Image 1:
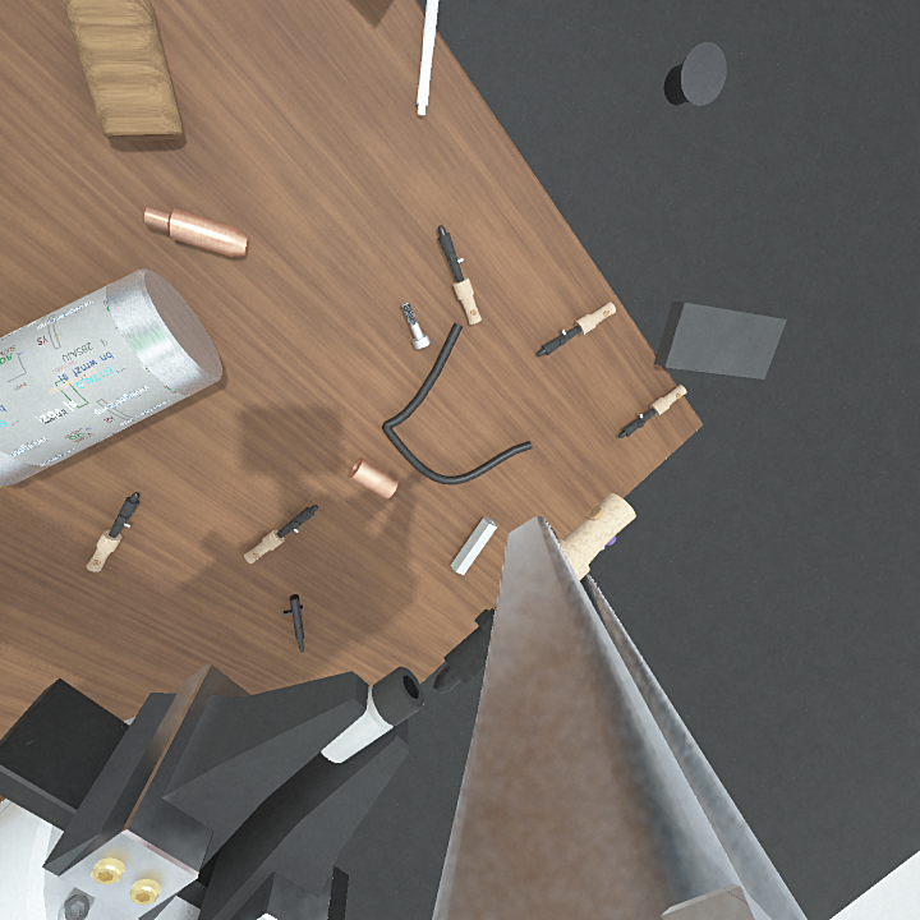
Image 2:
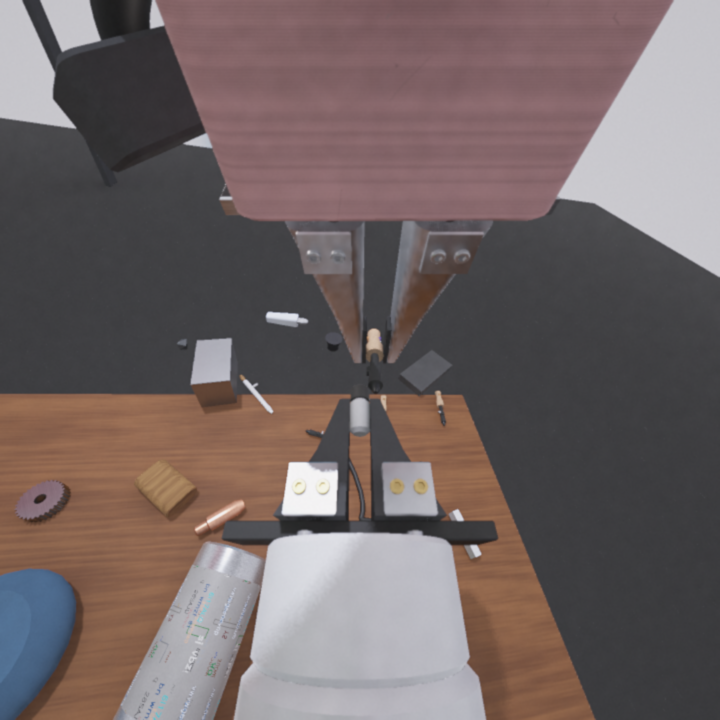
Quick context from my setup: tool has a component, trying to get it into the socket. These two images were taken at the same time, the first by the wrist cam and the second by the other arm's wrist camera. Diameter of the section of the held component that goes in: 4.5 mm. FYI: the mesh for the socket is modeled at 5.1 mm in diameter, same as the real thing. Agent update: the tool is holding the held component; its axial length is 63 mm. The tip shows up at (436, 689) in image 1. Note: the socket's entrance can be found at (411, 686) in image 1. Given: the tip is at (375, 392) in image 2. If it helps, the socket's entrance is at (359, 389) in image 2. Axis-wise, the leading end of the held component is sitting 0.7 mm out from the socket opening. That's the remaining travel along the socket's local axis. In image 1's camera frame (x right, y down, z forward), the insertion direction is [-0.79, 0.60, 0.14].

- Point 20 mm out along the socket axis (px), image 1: (485, 635)
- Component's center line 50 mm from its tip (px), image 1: (586, 540)
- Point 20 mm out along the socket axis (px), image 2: (359, 358)
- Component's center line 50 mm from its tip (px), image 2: (374, 343)
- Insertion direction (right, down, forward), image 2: [0.00, 0.80, -0.60]
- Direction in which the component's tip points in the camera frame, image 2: [-0.03, 0.56, -0.83]
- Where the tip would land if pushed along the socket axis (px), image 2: (375, 394)
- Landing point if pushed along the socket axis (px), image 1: (433, 691)
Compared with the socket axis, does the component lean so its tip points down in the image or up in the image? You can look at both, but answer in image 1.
Down
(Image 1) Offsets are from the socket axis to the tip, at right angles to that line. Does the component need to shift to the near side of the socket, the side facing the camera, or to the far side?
near
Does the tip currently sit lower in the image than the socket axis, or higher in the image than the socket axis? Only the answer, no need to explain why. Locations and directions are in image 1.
Lower
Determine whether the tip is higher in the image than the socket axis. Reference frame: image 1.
No
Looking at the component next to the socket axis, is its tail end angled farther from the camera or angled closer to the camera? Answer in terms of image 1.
Farther
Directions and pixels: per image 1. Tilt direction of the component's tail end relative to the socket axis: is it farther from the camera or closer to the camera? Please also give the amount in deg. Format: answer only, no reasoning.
Farther, 16 degrees
